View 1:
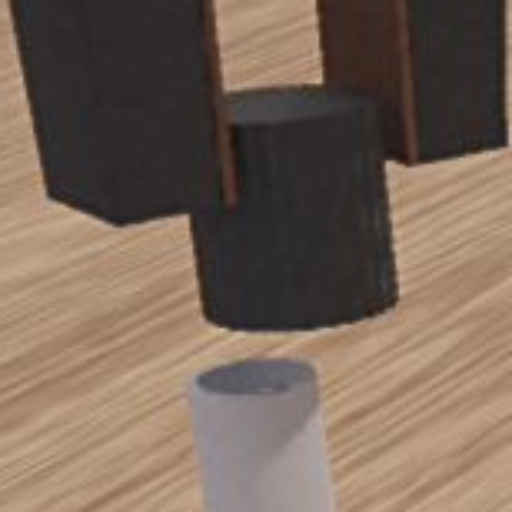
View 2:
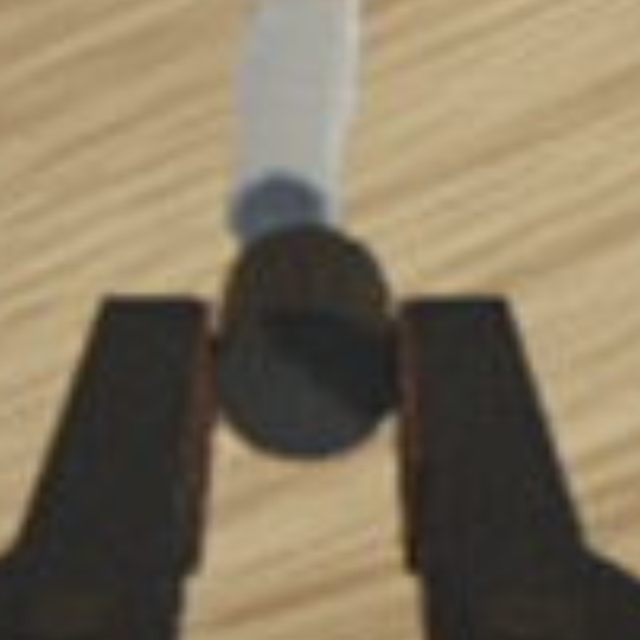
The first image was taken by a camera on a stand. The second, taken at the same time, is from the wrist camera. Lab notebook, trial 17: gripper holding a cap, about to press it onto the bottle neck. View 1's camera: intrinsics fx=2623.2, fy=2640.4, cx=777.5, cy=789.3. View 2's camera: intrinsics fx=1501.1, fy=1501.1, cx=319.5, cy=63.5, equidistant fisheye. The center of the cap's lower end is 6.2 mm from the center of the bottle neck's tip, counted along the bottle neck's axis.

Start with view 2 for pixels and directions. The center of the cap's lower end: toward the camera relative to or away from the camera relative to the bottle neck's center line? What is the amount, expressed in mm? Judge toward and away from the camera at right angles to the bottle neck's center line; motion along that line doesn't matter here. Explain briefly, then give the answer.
View 2: leading end at (305, 297), bottle neck at (278, 218)
View 1: leading end at (301, 306), bottle neck at (250, 375)
Let g be the gap along the axis, d the offset away from view 2's camera, and s the offset to the right in view 2
s ≈ 3.2 mm
In view 2 it looks 7.2 mm out along the axis: 0.45 g + 0.89 d - 0.02 s = 7.2
In view 1 it looks 5.0 mm out along the axis: 0.96 g - 0.27 d + 0.11 s = 5.0
Solving: g = 6.2 mm, d = 5.0 mm
Answer: 5.0 mm away
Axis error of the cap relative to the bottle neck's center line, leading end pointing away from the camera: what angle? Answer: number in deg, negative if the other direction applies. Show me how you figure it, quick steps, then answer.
If it were straight, the cap would be seen about 29° from end-on
It's seen about 29° from end-on
Its rear end leans 29 - 29 = 0°
Answer: 0
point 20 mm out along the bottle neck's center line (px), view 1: (214, 133)
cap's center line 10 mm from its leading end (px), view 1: (286, 182)
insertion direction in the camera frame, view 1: [0.05, 0.89, 0.45]
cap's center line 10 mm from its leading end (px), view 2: (304, 351)
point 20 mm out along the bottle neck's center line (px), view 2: (267, 322)
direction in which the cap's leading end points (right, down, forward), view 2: [0.00, -0.34, 0.94]
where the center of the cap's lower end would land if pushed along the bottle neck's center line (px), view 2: (307, 266)
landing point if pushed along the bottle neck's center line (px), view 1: (311, 380)
